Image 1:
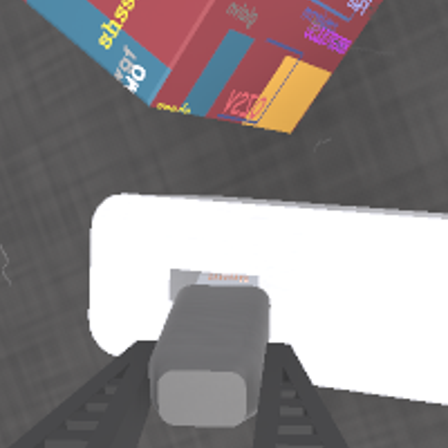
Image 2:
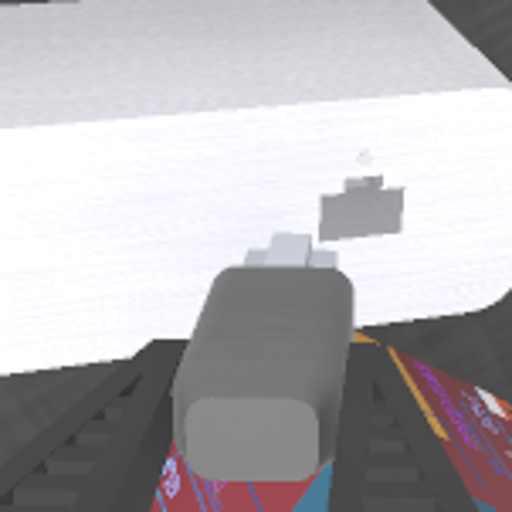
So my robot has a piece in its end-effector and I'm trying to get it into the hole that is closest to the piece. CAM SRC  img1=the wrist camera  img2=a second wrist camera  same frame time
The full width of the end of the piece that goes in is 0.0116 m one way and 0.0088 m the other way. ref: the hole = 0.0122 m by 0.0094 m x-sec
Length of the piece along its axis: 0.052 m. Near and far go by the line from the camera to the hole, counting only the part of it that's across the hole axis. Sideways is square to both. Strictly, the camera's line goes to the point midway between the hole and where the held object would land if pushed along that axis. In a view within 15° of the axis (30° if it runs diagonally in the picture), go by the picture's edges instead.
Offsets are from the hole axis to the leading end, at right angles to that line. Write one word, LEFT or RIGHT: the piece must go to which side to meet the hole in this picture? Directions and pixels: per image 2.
RIGHT
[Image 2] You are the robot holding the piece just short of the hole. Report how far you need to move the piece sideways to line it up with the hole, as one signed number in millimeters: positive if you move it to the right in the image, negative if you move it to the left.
+12.0 mm
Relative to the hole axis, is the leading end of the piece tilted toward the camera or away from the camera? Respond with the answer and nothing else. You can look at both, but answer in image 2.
away
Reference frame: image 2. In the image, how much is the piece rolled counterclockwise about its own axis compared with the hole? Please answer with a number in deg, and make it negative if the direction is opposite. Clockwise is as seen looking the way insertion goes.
1
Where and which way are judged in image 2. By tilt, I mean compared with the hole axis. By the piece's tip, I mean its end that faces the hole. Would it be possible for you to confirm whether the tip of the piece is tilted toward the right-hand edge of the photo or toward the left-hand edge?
It is tilted toward the right-hand edge.
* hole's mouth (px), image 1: (194, 287)
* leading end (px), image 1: (229, 290)
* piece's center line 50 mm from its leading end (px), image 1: (203, 393)
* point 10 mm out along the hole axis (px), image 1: (172, 291)
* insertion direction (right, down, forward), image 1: [0.36, -0.15, 0.92]
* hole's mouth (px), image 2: (361, 214)
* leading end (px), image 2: (293, 272)
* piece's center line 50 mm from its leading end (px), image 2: (254, 432)
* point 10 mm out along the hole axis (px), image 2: (385, 248)
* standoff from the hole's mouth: 10.5 mm
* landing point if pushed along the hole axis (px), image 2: (271, 235)
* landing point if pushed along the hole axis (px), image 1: (250, 286)
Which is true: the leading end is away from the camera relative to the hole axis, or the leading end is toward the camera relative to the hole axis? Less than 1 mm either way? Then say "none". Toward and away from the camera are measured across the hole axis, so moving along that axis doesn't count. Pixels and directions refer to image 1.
toward
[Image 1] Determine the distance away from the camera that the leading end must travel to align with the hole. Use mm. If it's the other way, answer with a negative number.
12.9
